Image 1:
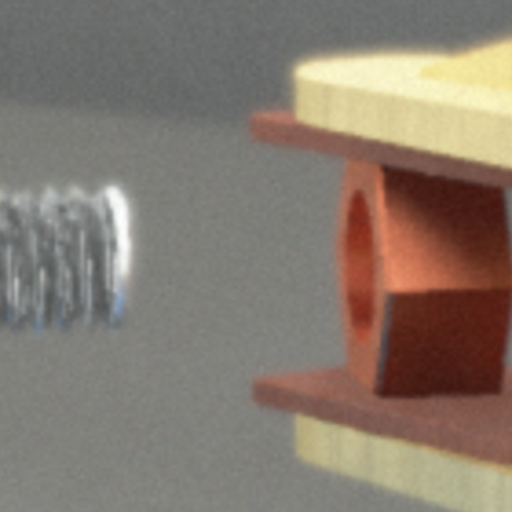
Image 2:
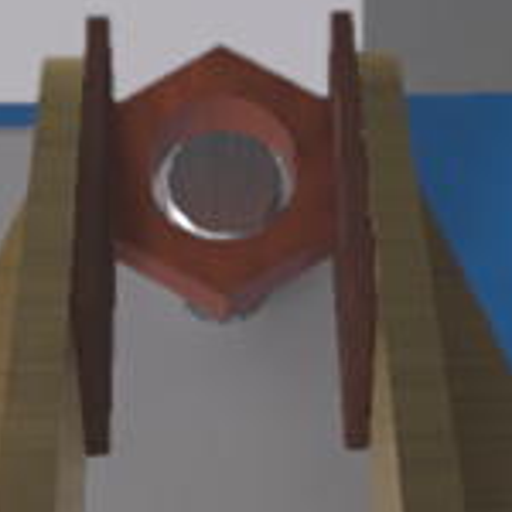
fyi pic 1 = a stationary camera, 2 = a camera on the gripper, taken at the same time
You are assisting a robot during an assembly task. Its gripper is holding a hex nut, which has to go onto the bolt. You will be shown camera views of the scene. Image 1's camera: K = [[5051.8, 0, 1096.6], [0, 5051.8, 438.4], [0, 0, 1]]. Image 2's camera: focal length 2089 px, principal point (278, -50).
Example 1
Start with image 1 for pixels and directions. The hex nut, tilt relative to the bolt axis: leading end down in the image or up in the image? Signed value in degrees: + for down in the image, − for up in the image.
0
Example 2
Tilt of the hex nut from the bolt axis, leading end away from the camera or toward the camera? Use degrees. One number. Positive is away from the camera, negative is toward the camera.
0
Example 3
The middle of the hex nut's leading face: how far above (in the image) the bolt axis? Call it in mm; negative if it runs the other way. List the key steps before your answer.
Leading end at (360, 267), bolt at (119, 259)
Gap along the axis ≈ 12.0 mm
Pushed straight on, it lands at (132, 273)
Its miss has a component of 14.2 px down in the image
Scale that way ≈ 19.07 px/mm
Offset = 14.2 / 19.07 = 0.7 mm
So: -0.7
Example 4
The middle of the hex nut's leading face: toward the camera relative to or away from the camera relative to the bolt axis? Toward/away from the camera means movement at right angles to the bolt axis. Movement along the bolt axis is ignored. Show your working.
Image 1: leading end at (360, 267), bolt at (119, 259)
Image 2: leading end at (223, 197), bolt at (222, 180)
Let g be the gap along the axis, d the offset away from image 1's camera, and s the offset downward in image 1
s ≈ 0.7 mm
In image 1 it looks 12.5 mm out along the axis: 0.99 g - 0.14 d = 12.5
In image 2 it looks -1.0 mm out along the axis: 0.26 g + 0.95 d - 0.16 s = -1.0
Solving: g = 12.0 mm, d = -4.2 mm
So: toward
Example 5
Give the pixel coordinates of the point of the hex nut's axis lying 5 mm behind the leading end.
(453, 265)
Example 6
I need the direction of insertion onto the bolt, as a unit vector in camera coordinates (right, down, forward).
[-0.94, 0.04, -0.33]
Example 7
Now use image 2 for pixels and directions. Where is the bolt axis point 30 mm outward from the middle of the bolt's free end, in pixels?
(219, 28)
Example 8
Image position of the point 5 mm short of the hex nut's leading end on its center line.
(222, 175)
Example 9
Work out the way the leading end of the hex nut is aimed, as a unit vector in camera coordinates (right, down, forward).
[-0.02, 0.37, 0.93]
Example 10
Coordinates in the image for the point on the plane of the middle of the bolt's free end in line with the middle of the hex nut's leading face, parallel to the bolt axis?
(224, 245)
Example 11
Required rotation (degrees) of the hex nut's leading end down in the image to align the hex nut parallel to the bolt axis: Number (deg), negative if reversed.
0
